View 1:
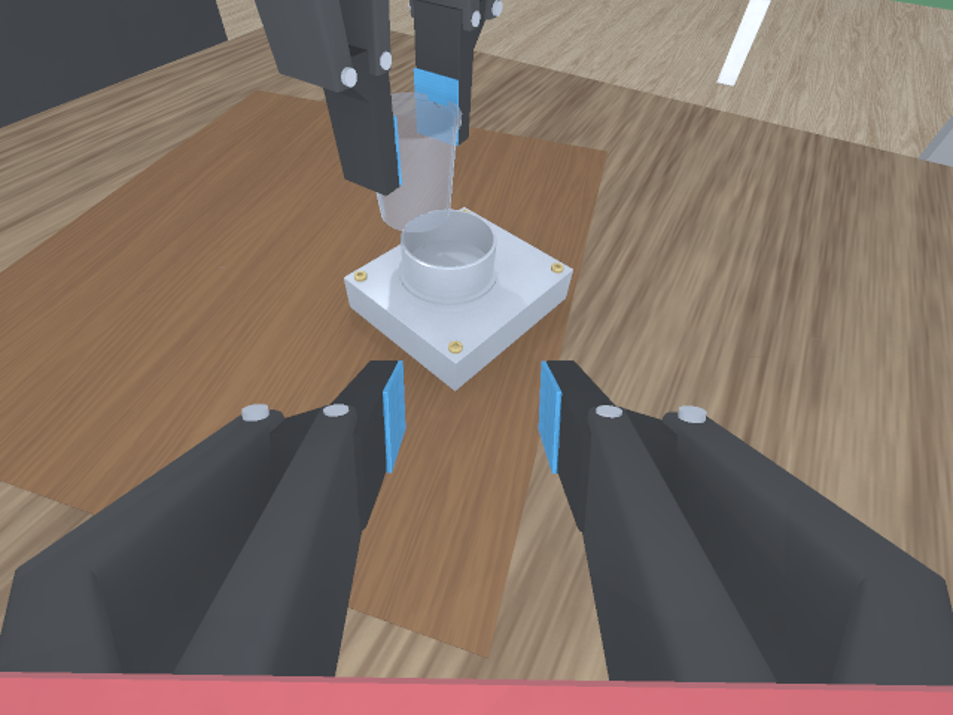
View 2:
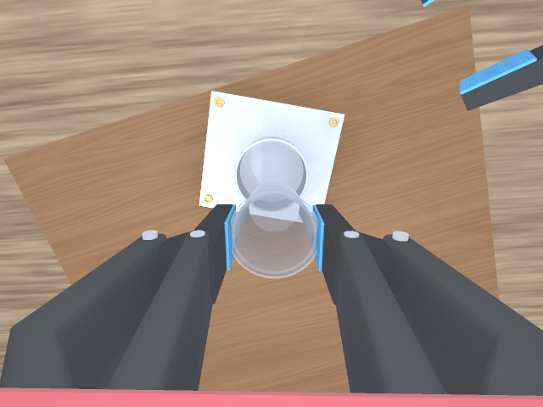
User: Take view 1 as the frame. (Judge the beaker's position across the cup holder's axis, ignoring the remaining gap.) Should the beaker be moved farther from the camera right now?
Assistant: No
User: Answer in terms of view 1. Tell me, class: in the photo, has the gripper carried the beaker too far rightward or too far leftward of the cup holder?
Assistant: It has carried it too far leftward.
